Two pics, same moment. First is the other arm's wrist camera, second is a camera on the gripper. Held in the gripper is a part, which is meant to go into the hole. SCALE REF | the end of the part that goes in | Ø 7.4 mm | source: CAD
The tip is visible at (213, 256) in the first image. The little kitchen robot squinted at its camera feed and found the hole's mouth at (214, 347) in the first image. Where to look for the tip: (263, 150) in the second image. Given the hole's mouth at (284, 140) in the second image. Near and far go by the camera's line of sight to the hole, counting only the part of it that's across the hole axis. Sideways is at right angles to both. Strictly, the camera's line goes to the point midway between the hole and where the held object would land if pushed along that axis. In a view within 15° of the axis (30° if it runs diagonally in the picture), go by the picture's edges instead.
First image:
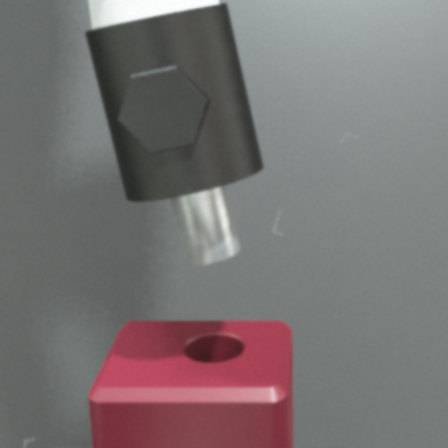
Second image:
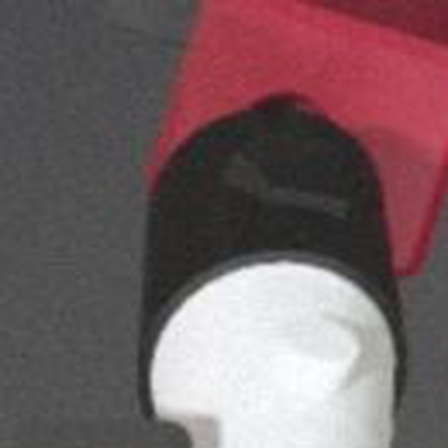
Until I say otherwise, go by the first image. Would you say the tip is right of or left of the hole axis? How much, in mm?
0 mm

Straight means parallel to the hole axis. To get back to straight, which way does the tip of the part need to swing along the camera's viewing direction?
Away from the camera

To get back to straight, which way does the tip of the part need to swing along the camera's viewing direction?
Away from the camera

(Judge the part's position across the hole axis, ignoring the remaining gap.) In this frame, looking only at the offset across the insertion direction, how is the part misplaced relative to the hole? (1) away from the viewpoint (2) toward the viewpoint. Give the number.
2

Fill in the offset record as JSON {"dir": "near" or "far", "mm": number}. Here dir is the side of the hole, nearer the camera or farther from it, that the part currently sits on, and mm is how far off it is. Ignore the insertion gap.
{"dir": "near", "mm": 4}

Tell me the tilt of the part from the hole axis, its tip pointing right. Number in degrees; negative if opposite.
+10.8

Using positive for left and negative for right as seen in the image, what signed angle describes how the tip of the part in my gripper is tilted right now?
-10.8°
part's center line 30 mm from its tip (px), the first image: (161, 35)
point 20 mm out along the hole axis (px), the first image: (209, 215)
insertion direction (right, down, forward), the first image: [0.00, 0.96, 0.27]
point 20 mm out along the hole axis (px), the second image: (251, 216)
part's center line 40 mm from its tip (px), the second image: (277, 437)
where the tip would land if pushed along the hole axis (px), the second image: (288, 97)
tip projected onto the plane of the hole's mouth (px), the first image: (217, 360)
